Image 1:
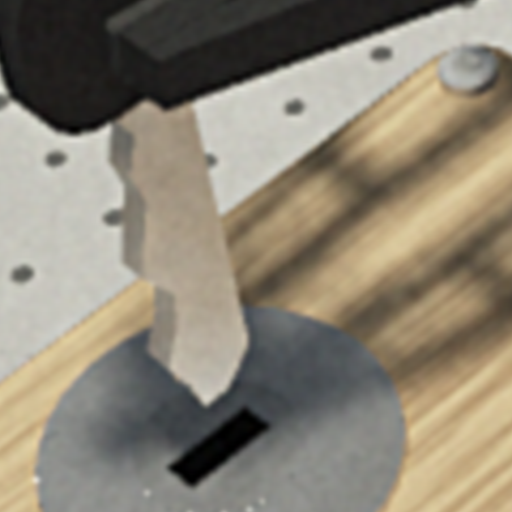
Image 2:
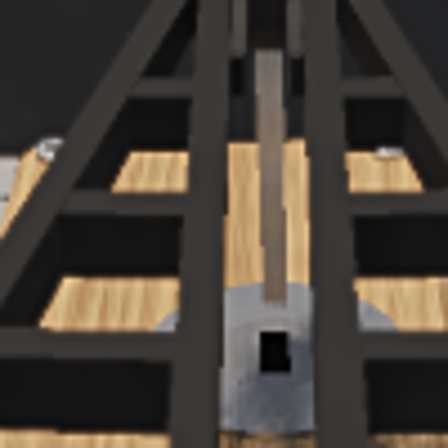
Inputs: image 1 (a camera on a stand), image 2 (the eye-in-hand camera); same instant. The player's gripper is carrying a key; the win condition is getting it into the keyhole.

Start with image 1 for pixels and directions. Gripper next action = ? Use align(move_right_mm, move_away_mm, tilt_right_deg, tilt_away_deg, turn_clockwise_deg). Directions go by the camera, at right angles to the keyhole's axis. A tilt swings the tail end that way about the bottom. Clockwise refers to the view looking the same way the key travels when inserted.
align(-0.1, -0.3, 0, 0, 0)
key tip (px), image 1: [205, 387]
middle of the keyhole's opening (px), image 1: [219, 447]
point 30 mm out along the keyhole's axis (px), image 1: [154, 190]
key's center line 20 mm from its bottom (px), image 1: [163, 215]
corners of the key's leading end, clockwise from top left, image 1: [183, 387], [205, 370], [228, 387], [205, 405]
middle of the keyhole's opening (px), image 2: [275, 352]
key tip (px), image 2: [275, 303]
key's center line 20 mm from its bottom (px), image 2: [271, 150]
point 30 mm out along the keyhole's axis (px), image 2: [270, 125]
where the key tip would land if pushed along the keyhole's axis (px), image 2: [276, 353]
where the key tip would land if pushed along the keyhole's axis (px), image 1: [219, 444]
